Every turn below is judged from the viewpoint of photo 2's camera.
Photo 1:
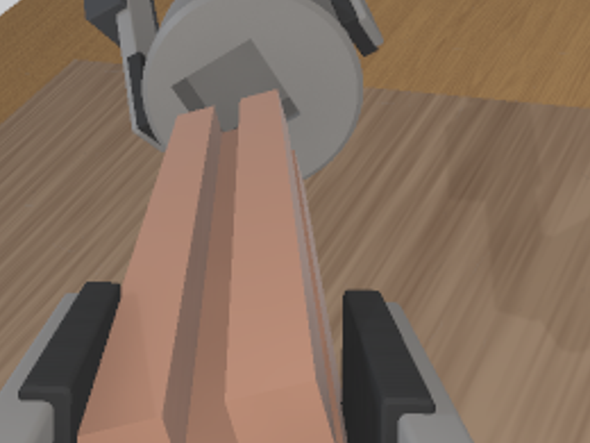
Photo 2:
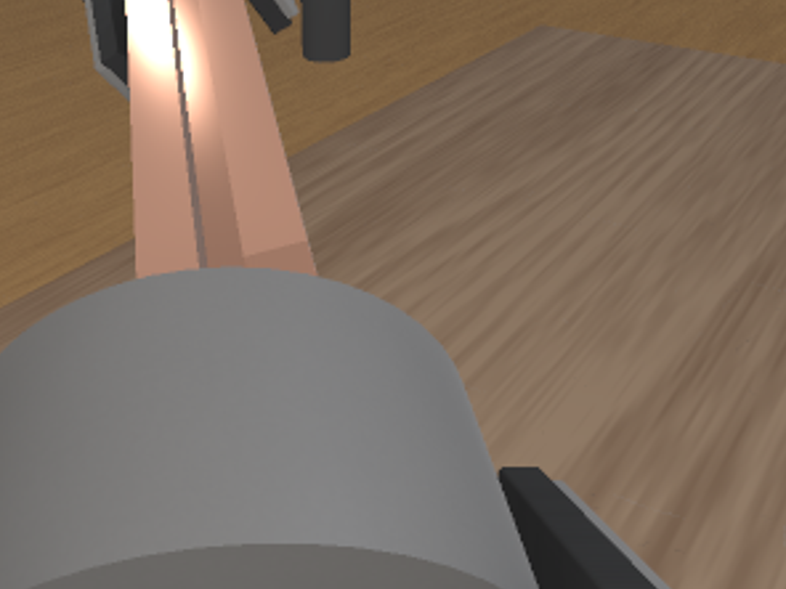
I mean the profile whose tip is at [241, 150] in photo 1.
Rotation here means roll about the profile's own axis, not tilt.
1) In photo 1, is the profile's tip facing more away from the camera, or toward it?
away
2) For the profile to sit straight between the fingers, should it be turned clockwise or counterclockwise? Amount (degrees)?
counterclockwise, 17°
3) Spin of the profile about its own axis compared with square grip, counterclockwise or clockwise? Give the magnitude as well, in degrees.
clockwise, 17°
